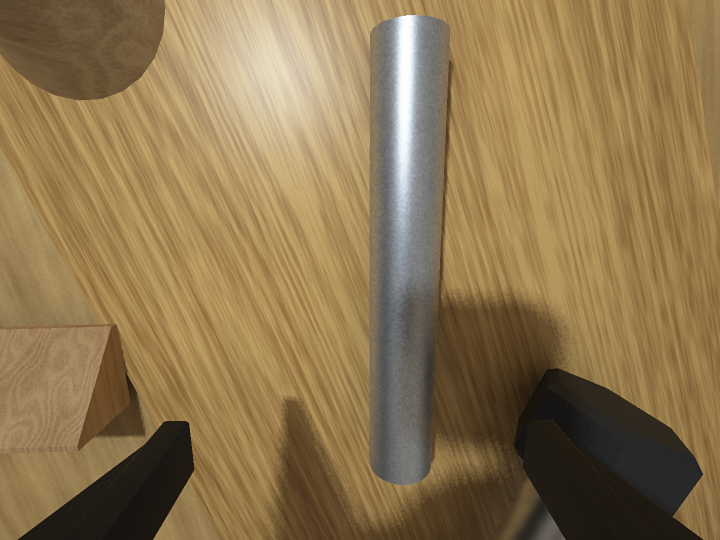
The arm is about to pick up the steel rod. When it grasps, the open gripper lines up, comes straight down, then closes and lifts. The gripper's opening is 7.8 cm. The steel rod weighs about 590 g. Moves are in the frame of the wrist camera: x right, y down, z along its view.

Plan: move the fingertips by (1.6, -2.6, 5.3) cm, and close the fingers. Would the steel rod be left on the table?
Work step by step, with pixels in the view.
Open fingertips: (298, 310) and (501, 309)
Their height above the table: 0.7 cm
Way in: clear.
The fingers overlap it by 1.8 cm from their tips.
Width at the pads: 2.4 cm
Once gripped, the pads press on it head-on.
Weight: about 590 g
Center of mass: (404, 274), 1.5 cm horizontally from the middle of where it's gripped
The pads can hold that.
Answer: No.
